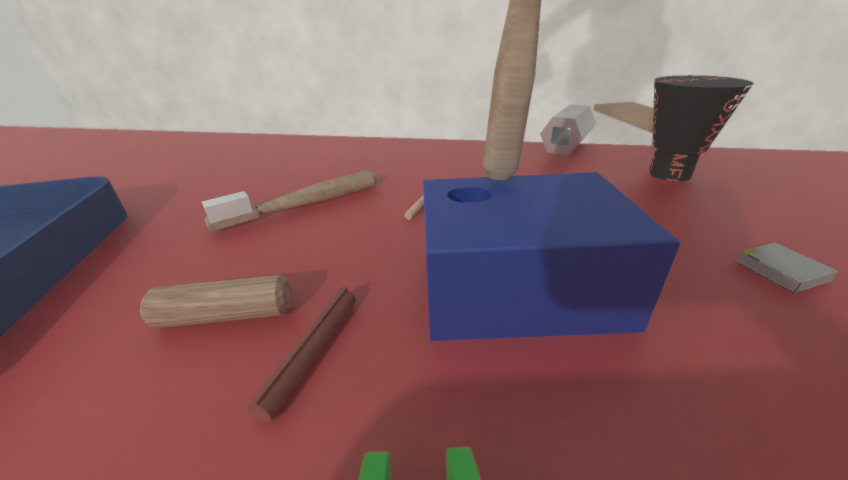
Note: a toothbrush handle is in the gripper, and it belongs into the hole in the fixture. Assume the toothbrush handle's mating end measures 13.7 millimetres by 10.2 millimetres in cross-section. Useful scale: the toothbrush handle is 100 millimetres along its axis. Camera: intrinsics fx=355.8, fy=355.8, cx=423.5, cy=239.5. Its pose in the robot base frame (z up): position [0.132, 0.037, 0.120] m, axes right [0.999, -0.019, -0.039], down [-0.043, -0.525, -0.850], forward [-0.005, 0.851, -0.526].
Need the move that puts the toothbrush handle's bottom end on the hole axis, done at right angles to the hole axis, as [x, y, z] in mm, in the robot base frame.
[-13.0, -10.6, 0.0]

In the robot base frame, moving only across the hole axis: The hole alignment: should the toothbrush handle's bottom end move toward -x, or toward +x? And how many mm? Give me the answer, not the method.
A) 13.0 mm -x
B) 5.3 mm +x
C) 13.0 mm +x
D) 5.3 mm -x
A

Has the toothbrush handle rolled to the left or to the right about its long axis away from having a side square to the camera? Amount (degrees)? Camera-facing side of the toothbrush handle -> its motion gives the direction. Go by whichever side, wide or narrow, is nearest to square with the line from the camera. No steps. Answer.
right, 17 degrees
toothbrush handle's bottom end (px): (499, 176)
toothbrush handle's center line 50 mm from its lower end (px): (521, 28)
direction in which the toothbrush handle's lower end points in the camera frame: [-0.03, 0.85, 0.53]

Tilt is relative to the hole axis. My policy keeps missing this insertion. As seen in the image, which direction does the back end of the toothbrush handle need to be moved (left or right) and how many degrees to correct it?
Left, 4 degrees

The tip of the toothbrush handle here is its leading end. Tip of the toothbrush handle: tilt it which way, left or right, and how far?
4° to the right

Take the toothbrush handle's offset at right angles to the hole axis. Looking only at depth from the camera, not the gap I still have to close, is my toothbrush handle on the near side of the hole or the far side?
It's on the far side.

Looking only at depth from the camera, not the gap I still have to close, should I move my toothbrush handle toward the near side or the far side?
Toward the near side.

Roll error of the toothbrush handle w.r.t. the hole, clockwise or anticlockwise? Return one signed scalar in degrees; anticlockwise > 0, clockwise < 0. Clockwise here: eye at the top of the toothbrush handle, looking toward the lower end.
3
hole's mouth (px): (469, 194)
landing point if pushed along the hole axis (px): (498, 181)

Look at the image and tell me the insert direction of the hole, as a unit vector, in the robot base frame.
[0.00, 0.00, -1.00]
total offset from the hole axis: 16.8 mm
